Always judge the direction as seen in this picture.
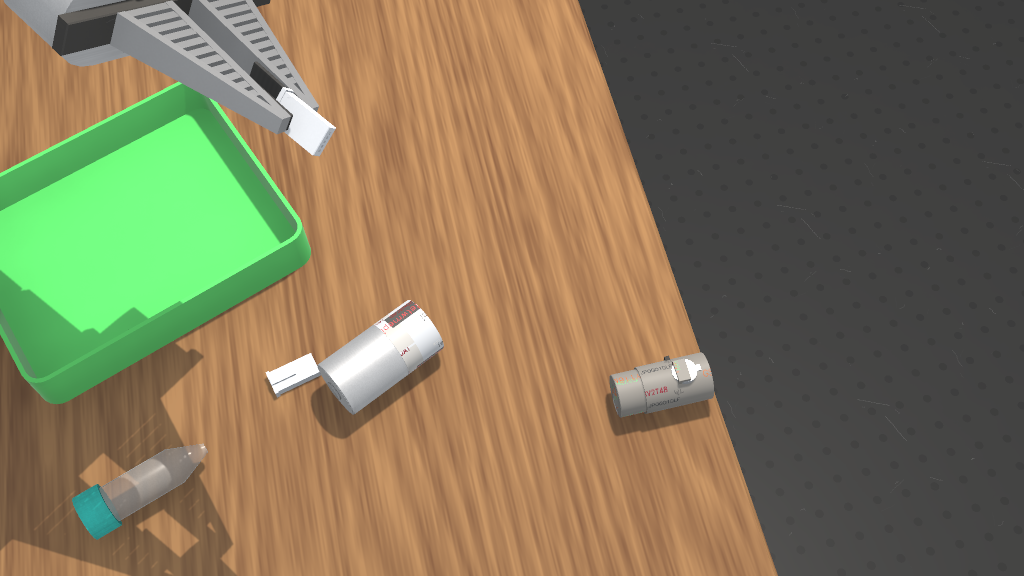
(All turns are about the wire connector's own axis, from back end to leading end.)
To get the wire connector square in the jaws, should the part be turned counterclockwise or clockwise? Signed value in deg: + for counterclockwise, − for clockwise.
+23
